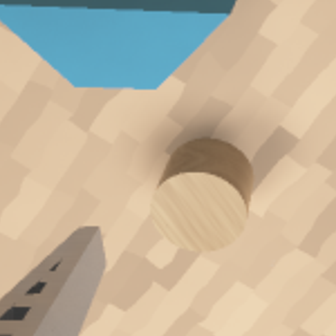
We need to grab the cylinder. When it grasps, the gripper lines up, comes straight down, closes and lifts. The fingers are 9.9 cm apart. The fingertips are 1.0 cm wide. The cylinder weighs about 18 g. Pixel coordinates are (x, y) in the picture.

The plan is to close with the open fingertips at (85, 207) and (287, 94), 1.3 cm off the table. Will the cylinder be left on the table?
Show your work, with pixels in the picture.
Way in: clear.
The fingers overlap it by 1.4 cm from their tips.
They only catch its edge, so the first finger pushes it aside.
Answer: Yes.
